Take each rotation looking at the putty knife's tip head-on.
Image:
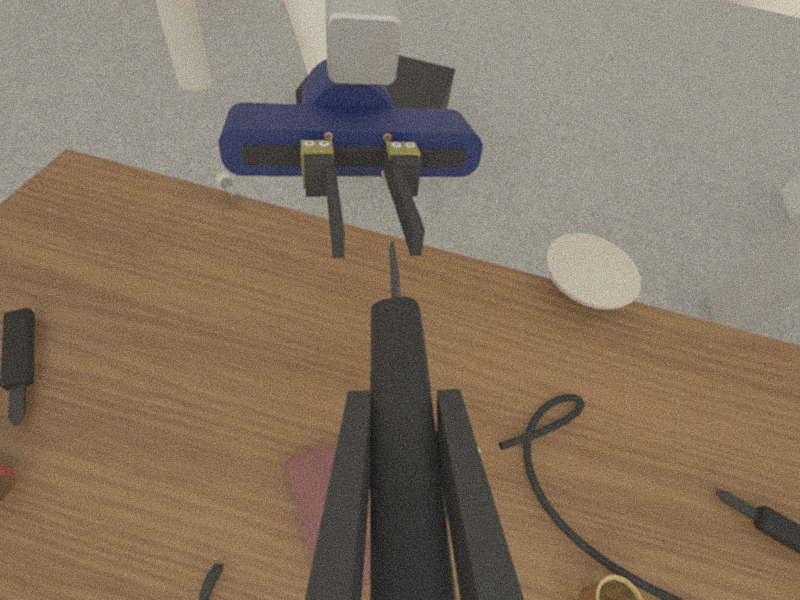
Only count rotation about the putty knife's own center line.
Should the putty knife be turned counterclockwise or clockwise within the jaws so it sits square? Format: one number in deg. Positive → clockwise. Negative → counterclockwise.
-8

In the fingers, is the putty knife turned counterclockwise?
no
